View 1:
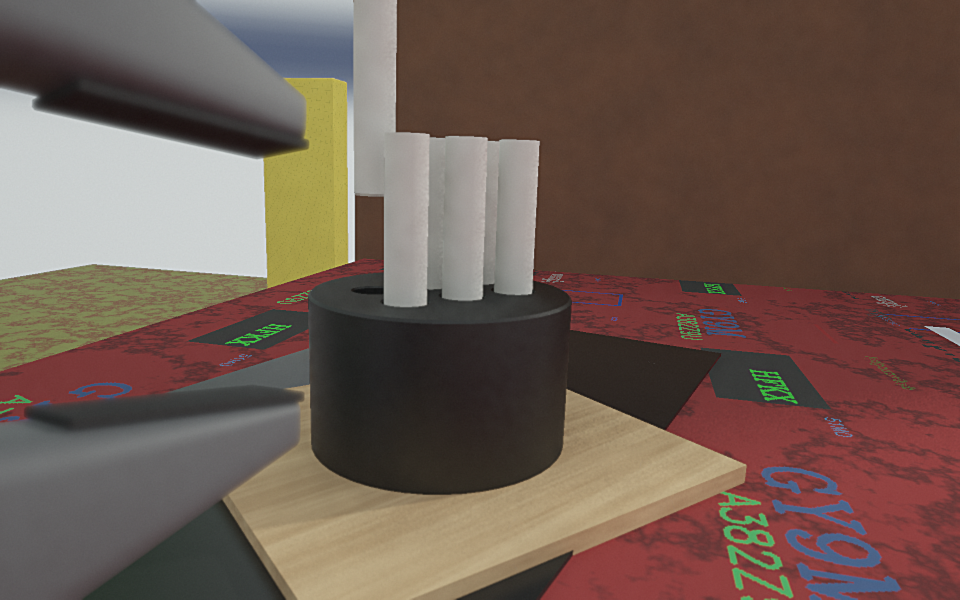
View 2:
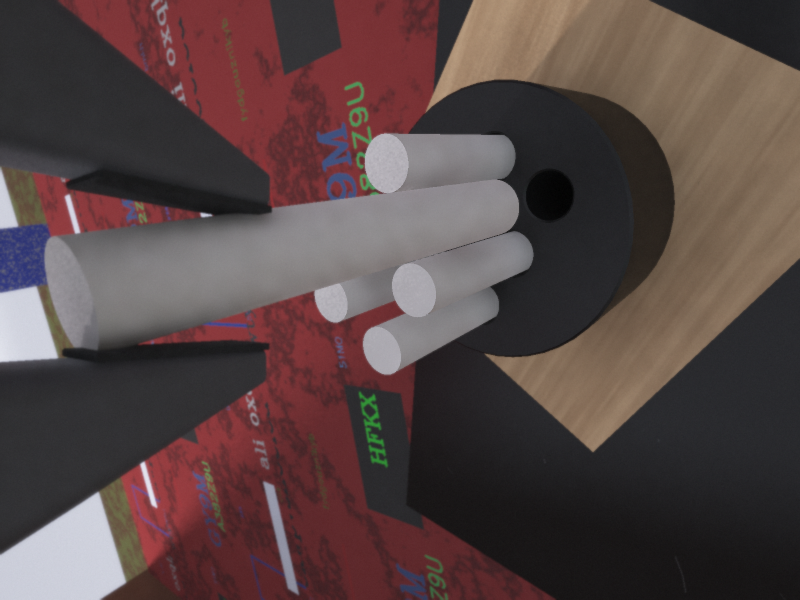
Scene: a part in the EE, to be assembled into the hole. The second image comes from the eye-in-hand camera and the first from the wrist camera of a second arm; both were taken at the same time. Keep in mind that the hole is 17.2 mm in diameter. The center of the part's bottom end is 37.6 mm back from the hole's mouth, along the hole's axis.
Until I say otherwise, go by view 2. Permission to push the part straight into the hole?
Yes. It's lined up and straight, so slide it straight in.
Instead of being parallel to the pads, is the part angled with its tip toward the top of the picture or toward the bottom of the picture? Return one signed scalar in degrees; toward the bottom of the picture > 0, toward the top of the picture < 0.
-15
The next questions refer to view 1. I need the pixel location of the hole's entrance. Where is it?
(374, 290)
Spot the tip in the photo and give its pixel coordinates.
(374, 195)
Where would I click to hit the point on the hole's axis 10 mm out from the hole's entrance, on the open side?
(374, 265)
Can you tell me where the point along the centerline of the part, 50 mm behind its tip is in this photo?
(374, 61)
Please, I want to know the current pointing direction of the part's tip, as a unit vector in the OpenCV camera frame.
[-0.04, 0.98, 0.20]
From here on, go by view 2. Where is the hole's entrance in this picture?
(547, 196)
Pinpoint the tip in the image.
(495, 207)
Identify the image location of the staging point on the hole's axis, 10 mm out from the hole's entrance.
(535, 198)
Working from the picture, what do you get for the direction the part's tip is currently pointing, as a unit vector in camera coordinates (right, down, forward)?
[0.63, -0.24, 0.74]
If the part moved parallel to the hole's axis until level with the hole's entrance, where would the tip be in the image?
(547, 196)
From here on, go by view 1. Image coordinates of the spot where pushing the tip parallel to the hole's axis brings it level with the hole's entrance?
(374, 290)
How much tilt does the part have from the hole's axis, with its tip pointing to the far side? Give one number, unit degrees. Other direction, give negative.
0
